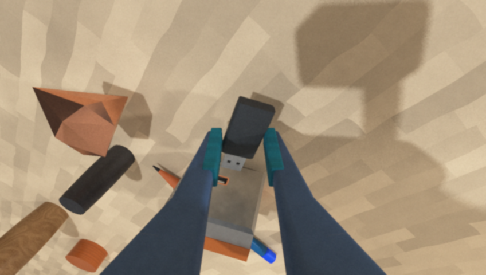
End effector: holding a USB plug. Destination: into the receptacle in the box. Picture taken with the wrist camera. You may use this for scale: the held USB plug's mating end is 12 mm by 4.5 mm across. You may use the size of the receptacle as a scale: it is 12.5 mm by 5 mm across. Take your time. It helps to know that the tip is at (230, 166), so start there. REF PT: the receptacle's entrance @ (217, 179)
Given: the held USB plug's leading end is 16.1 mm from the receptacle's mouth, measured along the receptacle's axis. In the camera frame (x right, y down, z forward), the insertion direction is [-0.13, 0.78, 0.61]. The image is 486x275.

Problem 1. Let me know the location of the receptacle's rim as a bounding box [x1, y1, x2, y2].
[206, 173, 228, 184]

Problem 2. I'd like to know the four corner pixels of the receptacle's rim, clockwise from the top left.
(209, 173), (228, 178), (225, 184), (206, 179)

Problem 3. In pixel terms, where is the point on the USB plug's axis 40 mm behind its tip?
(254, 110)

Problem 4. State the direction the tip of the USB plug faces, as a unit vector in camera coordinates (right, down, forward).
[-0.32, 0.75, 0.58]

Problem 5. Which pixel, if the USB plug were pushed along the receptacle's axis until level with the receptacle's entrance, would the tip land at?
(228, 184)

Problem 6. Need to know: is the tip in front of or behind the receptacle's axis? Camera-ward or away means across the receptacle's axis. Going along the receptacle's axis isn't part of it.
In front

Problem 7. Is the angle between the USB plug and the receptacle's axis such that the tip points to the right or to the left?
Left

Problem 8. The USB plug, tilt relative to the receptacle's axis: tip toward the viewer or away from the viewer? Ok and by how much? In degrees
Toward, 0.5°

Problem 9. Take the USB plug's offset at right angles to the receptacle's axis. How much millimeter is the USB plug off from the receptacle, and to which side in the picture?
7.2 mm to the right

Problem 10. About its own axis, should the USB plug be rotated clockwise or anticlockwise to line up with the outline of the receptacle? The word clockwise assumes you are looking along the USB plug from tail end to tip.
Clockwise

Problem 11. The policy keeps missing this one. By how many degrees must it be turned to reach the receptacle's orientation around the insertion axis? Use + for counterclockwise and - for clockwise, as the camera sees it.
-13.9°

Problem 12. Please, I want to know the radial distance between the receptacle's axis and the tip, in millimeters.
8.1 mm

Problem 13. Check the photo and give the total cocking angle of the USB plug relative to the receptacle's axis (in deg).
11.3°
